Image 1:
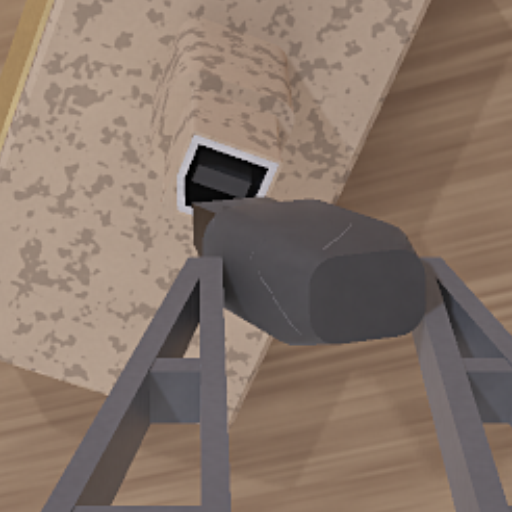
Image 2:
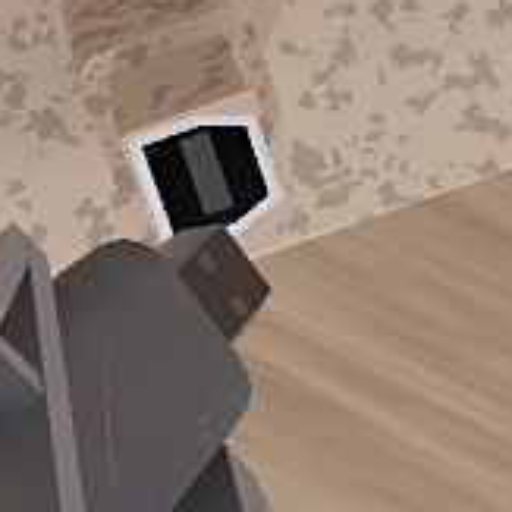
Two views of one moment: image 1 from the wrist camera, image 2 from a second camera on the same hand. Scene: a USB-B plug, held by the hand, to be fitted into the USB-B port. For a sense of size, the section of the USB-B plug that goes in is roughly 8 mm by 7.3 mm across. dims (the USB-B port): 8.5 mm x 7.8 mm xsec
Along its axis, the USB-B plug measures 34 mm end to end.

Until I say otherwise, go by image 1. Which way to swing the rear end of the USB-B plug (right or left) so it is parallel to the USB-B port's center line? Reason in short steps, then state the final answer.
Tip at x=229, y=234
30 mm back along its center line: x=348, y=287
If it were straight, that would be at x=233, y=394
The difference has a component of 116.4 px right
At about 11.72 px/mm, that's 116.4 / 11.72 = 9.9 mm
Its rear end leans asin(9.9 / 30) = 19° that way, so its tip points left
So: Left
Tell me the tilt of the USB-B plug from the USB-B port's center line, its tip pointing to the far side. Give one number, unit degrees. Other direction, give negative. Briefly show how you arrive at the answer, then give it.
Tip at x=229, y=234
30 mm back along its center line: x=348, y=287
If it were straight, that would be at x=233, y=394
The difference has a component of 86.1 px to the near side
At about 10.04 px/mm, that's 86.1 / 10.04 = 8.6 mm
Its rear end leans asin(8.6 / 30) = 17° that way, so its tip points to the far side
So: +17
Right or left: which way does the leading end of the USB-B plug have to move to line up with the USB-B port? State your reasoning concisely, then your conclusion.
Tip at x=229, y=234, USB-B port at x=221, y=185
Gap along the axis ≈ 16.5 mm
Pushed straight in, it lands at x=228, y=167
Its miss has a component of 7.0 px right
Scale that way ≈ 8.85 px/mm
Offset = 7.0 / 8.85 = 0.8 mm
So: Left
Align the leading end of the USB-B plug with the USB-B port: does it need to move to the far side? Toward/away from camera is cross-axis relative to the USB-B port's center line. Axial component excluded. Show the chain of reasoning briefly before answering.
Image 1: tip at x=229, y=234, USB-B port at x=221, y=185
Image 2: tip at x=208, y=282, USB-B port at x=208, y=177
Let g be the gap along the axis, d the offset away from image 1's camera, and s the offset to the right in image 1
s ≈ 0.8 mm
In image 1 it looks 5.1 mm out along the axis: 0.43 g + 0.9 d = 5.1
In image 2 it looks 6.7 mm out along the axis: 0.4 g - 0.35 d - 0.85 s = 6.7
Solving: g = 16.5 mm, d = -2.2 mm
So: Yes
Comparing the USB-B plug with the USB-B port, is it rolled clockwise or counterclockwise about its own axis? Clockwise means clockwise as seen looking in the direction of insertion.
Counterclockwise
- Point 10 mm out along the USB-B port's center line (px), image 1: x=221, y=224
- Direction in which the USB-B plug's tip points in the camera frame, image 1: [-0.32, -0.14, 0.94]
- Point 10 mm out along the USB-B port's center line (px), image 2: x=226, y=231
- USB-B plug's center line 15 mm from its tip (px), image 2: x=133, y=363
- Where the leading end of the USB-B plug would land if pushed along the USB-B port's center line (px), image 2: x=178, y=189
